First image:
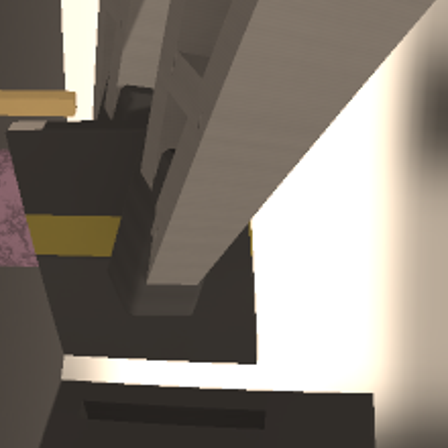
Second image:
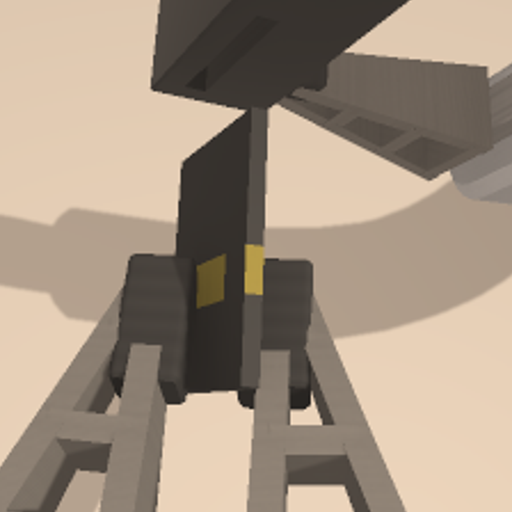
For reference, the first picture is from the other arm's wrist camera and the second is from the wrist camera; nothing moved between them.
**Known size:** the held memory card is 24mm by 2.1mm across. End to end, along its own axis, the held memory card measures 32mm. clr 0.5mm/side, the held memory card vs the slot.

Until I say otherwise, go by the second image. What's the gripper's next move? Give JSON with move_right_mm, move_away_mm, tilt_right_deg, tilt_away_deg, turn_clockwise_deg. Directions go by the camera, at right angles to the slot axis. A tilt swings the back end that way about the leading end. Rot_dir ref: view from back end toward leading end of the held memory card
{"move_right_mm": 0.3, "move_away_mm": 0.0, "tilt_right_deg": 0, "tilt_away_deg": 0, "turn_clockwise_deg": 0}
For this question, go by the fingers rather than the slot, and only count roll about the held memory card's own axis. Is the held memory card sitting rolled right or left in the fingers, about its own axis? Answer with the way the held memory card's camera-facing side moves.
Right
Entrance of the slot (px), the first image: [170, 415]
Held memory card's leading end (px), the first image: [159, 355]
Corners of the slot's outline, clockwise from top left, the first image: [82, 400], [265, 410], [264, 429], [77, 418]
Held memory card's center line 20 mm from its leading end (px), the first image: [137, 224]
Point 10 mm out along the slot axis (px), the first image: [160, 364]
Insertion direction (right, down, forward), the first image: [0.01, 0.78, 0.62]
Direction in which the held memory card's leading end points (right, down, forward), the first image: [0.01, 0.78, 0.62]
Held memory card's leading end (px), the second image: [221, 137]
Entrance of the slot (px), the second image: [228, 57]
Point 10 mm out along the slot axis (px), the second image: [224, 128]
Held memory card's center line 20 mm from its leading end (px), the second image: [213, 292]
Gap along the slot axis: 11.3 mm
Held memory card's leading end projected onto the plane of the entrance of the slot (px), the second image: [226, 57]
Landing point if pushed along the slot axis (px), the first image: [170, 413]
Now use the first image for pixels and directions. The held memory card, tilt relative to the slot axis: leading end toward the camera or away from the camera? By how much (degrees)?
0.1° away
